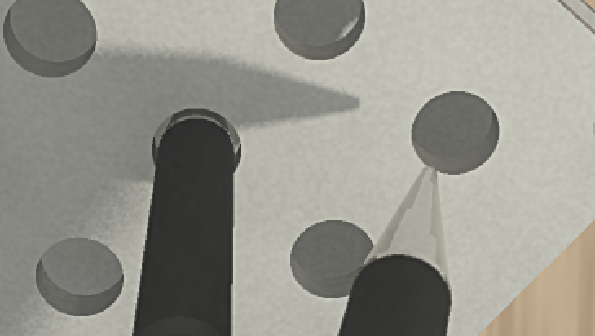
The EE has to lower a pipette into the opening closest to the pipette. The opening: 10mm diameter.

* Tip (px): (428, 173)
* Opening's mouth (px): (455, 133)
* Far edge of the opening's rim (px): (468, 172)
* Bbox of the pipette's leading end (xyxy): [420, 166, 437, 181]
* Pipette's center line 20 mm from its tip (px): (410, 256)
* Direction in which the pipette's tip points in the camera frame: [0.12, -0.36, 0.92]
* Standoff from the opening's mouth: 19.5 mm
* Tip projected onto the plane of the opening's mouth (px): (409, 109)
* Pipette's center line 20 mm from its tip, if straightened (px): (453, 257)
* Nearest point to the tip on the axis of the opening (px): (479, 199)
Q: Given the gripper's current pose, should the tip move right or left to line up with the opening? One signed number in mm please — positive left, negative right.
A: -4.0
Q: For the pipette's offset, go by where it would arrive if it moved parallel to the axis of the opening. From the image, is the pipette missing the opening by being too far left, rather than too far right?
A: Yes
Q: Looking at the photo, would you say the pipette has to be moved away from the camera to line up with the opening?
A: Yes
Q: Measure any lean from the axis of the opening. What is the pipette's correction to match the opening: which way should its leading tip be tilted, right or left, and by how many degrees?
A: Left, 10 degrees
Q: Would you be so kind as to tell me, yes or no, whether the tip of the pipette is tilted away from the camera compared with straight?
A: Yes
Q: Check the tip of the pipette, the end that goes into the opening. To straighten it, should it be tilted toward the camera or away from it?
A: Toward the camera
